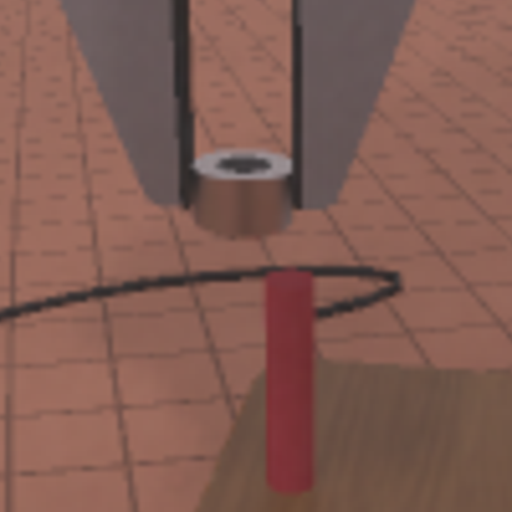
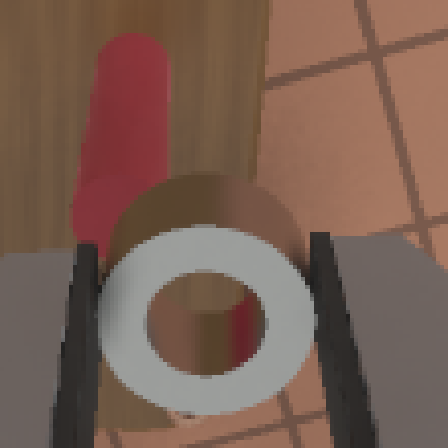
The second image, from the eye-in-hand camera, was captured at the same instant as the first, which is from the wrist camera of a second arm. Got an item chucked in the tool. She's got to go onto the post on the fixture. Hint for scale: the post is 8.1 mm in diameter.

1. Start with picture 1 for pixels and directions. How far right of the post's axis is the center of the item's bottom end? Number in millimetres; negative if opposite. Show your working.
Leading end at (243, 220), post at (290, 279)
Gap along the axis ≈ 9.9 mm
Pushed straight on, it lands at (244, 279)
Its miss has a component of 45.7 px left
Scale that way ≈ 6.34 px/mm
Offset = 45.7 / 6.34 = 7.2 mm
So: -7.2
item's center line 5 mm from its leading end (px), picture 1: (243, 190)
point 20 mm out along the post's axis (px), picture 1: (289, 158)
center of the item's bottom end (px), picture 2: (206, 264)
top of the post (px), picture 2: (119, 218)
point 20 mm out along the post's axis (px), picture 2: (107, 341)
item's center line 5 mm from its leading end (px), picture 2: (206, 296)
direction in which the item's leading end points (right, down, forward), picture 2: [0.08, -0.51, 0.86]
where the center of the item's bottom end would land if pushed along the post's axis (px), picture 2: (204, 208)
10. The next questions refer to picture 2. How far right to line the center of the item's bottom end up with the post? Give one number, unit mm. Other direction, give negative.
-7.1
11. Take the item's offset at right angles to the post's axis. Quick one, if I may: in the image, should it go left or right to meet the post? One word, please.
left
